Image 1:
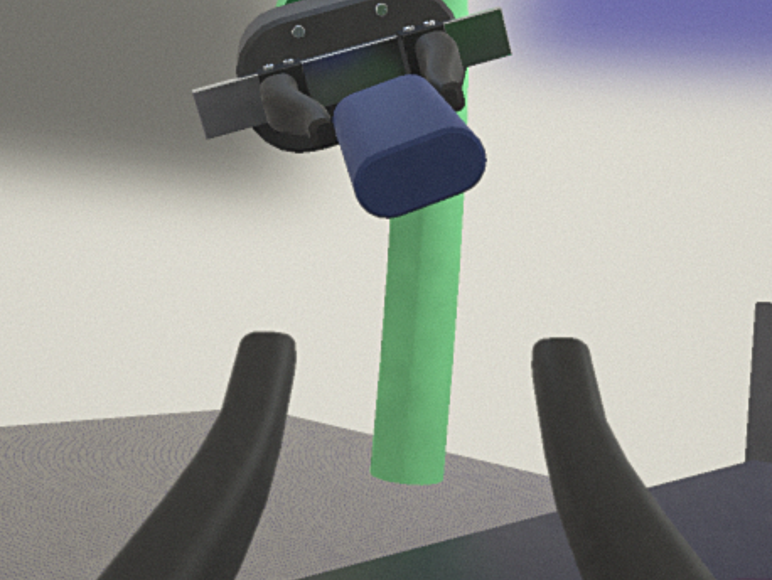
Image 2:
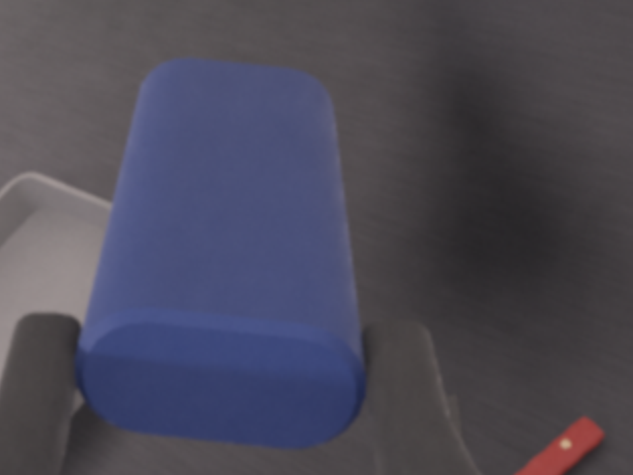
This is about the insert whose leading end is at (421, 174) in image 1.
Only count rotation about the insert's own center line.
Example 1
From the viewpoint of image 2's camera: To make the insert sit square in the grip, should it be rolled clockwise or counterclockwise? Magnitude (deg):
Counterclockwise, 5.0 degrees

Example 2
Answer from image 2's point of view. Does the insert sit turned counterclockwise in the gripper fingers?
No

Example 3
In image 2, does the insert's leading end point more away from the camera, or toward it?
Away

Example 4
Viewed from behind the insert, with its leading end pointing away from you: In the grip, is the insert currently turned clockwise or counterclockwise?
Clockwise
